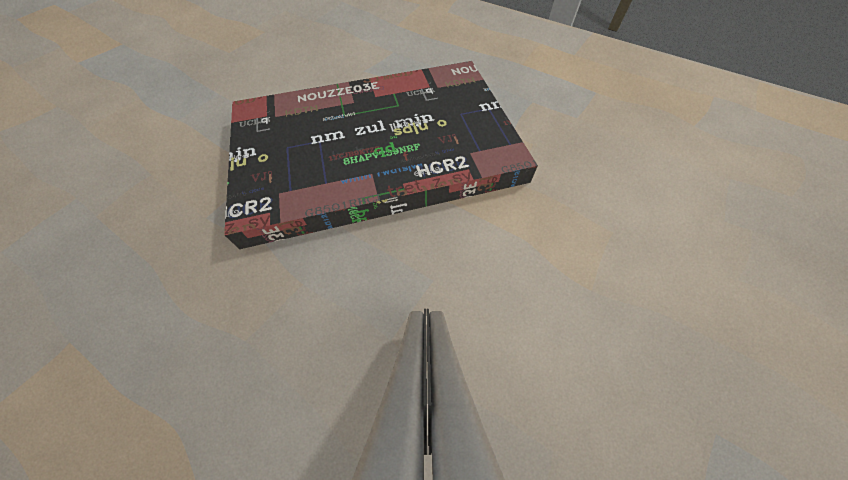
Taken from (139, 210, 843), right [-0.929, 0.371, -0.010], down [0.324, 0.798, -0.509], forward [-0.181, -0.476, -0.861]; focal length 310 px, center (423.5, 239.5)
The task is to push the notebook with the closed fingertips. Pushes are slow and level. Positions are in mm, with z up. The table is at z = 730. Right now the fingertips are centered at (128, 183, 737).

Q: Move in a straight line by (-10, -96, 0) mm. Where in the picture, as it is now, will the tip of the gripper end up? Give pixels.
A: (372, 137)

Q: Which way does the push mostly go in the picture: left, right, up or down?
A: up

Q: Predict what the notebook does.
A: It slides along with almost no turn.

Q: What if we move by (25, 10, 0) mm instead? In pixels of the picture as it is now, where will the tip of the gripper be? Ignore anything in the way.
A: (364, 385)

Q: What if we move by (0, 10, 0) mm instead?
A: (437, 353)

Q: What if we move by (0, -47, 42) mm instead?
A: (366, 140)
